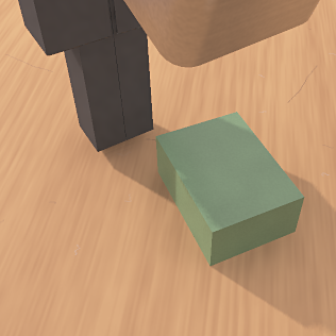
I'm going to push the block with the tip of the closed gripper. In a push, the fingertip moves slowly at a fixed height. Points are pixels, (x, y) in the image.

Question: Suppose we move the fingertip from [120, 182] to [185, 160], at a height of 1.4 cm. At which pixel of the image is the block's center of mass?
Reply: [224, 183]

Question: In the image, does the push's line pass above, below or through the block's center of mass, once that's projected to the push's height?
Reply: Above it

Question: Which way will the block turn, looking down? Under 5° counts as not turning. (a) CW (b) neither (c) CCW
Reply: a
